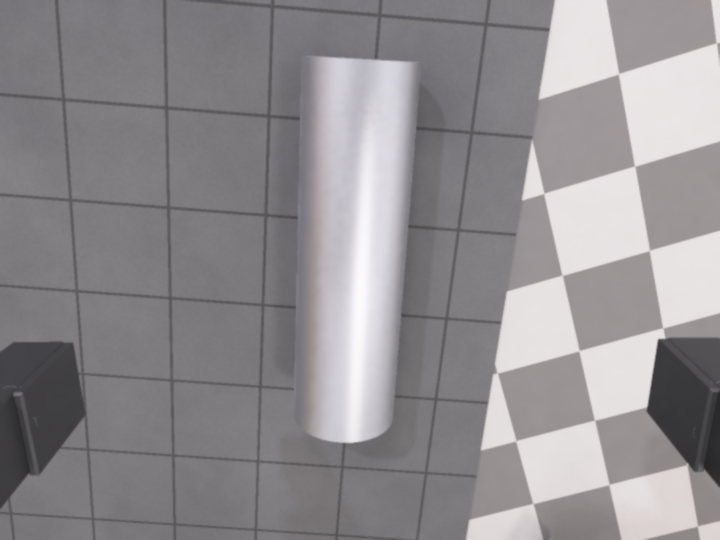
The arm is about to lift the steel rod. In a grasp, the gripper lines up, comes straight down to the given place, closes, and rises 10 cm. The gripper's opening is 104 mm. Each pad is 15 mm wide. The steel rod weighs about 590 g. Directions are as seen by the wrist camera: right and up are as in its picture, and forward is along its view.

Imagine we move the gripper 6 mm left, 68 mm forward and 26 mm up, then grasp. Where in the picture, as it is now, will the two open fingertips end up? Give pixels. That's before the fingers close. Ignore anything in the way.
(163, 250) and (523, 247)

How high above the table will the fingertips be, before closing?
10 mm

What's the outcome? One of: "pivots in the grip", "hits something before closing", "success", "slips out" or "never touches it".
success

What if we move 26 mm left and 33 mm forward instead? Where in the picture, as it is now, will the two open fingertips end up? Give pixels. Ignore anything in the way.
(29, 353) and (473, 350)
